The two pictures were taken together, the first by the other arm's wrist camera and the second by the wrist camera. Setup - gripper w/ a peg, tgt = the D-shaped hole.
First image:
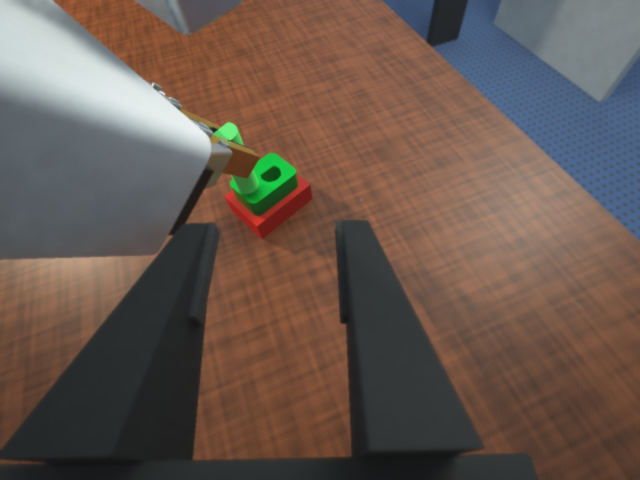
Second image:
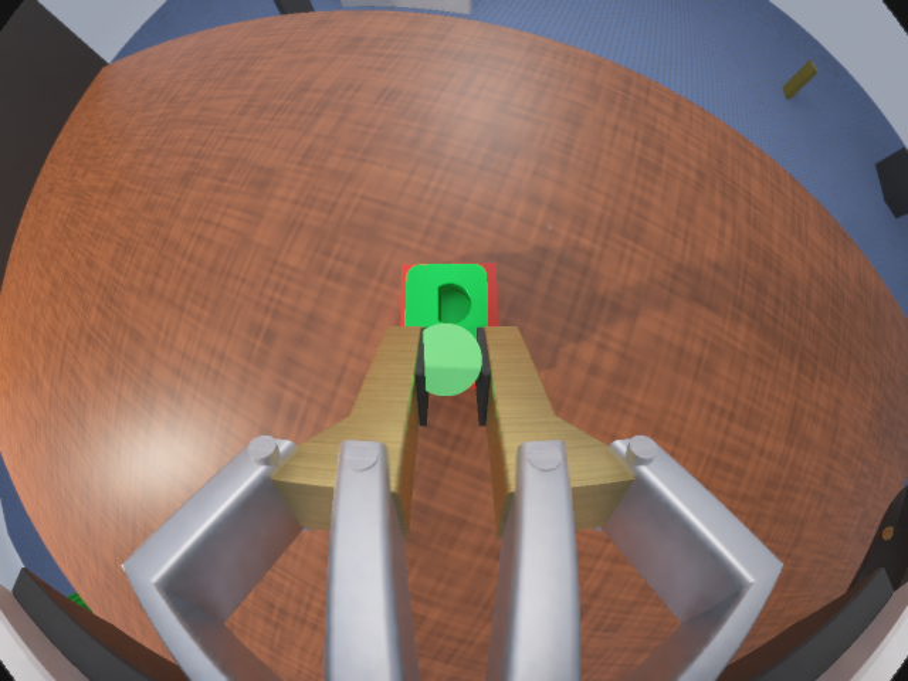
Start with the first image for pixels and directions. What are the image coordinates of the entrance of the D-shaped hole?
[270, 173]

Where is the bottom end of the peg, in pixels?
[248, 184]

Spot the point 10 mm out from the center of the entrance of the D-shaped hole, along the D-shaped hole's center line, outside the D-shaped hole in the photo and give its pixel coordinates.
[267, 162]

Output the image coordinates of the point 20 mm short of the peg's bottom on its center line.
[238, 164]

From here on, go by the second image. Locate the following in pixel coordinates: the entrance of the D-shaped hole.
[450, 303]

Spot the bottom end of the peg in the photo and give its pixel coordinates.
[448, 355]

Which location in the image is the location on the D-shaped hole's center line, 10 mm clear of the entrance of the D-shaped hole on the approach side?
[448, 297]

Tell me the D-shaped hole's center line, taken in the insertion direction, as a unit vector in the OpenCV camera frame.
[0.05, 0.07, 1.00]

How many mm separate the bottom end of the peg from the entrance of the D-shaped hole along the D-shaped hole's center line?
3.6 mm

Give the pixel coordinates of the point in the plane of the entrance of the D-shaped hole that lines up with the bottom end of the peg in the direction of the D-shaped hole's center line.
[449, 356]

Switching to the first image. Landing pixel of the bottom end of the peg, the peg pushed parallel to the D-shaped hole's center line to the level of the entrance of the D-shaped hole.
[249, 188]

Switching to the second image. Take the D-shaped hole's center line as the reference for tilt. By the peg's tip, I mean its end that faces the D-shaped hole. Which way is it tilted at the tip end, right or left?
left

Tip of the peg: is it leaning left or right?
Left.

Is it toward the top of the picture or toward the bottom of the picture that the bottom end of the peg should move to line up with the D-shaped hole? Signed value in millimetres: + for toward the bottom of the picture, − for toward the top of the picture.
-17.8

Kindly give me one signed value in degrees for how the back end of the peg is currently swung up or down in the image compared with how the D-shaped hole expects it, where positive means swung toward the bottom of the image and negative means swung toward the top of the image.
+3°

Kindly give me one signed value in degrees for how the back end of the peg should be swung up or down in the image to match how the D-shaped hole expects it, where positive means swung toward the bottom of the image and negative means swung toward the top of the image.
-3°

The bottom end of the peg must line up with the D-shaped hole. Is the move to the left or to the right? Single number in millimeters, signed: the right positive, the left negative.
0.3

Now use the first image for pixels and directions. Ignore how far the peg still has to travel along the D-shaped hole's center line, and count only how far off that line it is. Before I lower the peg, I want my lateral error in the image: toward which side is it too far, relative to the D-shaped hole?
The left.

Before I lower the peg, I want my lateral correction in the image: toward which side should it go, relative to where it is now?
The right.
